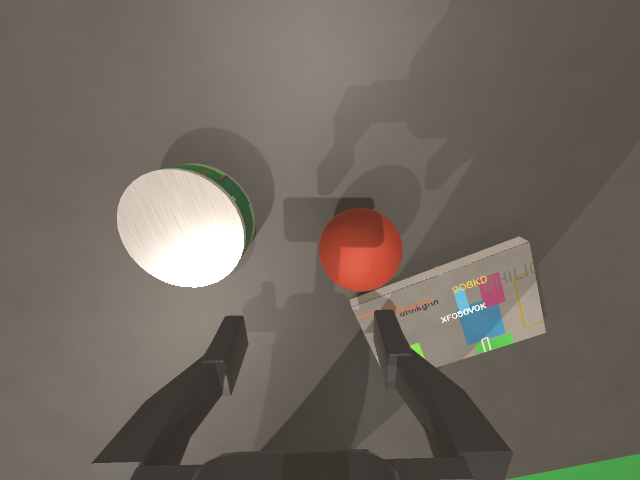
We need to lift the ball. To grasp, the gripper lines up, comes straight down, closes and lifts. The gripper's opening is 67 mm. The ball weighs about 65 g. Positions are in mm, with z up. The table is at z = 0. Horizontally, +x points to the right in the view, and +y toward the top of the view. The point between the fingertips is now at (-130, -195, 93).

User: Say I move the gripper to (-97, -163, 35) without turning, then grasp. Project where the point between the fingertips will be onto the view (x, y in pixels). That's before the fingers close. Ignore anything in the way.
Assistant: (361, 233)

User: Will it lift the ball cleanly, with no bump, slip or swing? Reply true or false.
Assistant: true
